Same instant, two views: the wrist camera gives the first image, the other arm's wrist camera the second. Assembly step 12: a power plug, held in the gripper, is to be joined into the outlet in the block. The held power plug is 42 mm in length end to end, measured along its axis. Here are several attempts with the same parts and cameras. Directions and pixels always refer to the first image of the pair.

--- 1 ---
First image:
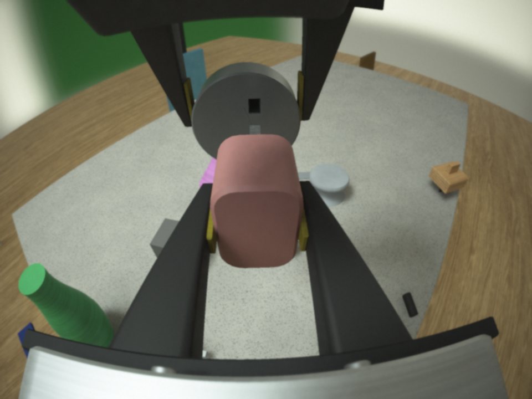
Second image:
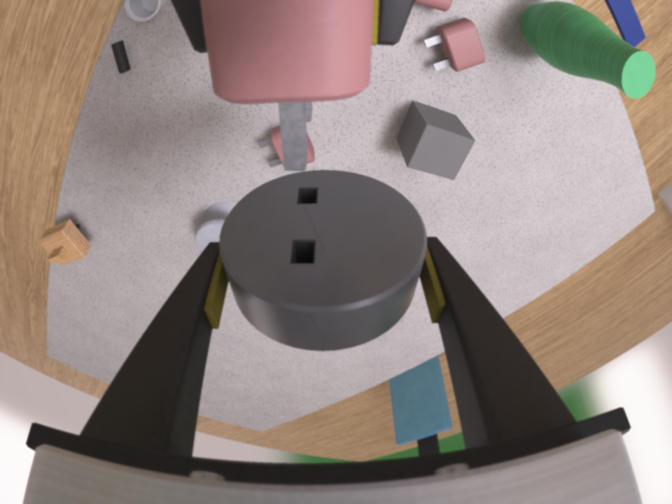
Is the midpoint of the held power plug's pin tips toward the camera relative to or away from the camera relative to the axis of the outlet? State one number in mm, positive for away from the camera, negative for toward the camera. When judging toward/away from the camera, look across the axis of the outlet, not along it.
0

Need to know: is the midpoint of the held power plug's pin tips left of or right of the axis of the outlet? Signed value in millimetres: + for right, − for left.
0

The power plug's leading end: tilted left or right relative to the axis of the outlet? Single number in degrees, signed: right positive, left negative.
0

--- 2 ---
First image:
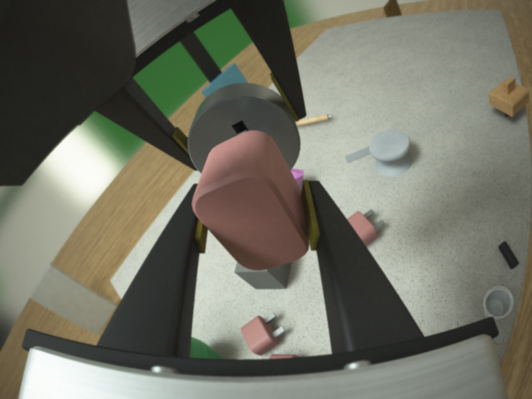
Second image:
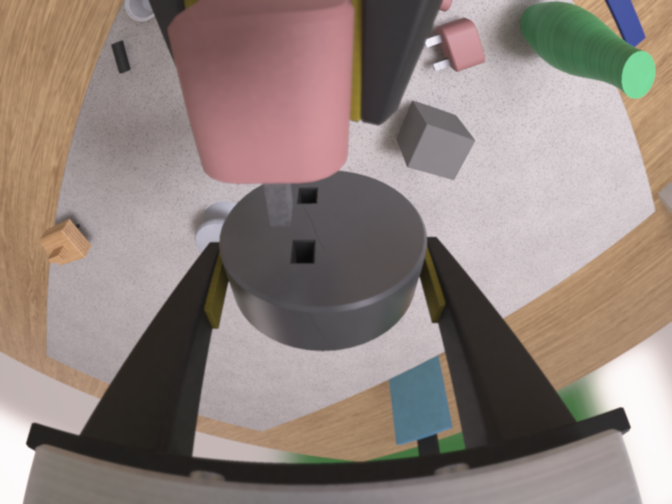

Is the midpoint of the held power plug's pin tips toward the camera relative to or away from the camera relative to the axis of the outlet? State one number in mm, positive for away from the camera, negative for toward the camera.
-3

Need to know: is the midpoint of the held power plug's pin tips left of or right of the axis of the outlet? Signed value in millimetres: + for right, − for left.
2

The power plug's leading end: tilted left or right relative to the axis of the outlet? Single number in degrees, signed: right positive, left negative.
3

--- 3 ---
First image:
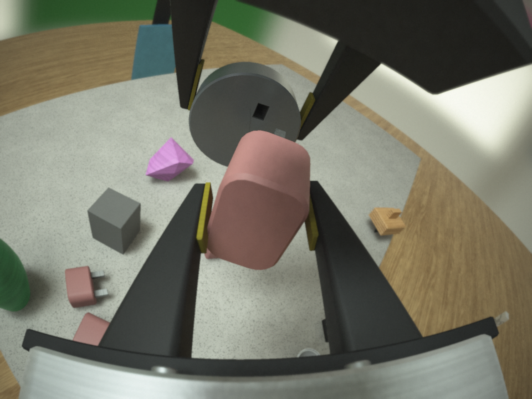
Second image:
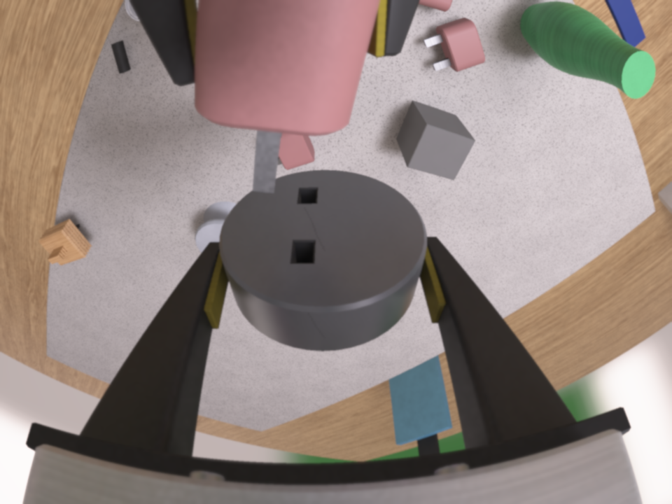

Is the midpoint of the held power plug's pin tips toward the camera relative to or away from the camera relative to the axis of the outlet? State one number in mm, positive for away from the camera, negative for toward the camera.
1

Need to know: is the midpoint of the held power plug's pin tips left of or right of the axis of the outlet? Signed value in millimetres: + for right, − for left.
7

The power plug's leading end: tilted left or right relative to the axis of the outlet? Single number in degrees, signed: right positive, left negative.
10
